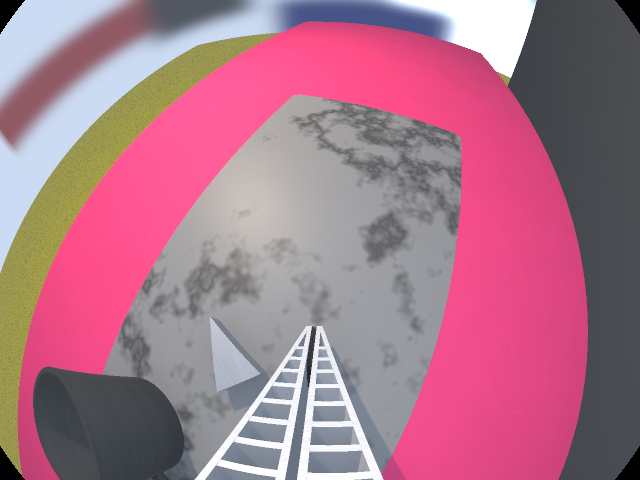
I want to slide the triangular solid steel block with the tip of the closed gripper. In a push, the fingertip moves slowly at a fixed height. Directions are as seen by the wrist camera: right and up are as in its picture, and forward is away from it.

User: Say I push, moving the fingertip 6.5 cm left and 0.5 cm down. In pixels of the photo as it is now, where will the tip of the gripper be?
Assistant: [222, 337]

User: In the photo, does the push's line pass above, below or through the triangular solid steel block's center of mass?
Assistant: Above it

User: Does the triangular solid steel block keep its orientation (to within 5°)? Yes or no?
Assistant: No

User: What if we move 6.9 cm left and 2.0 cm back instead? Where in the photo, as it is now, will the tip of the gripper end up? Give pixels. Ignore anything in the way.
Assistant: [203, 340]
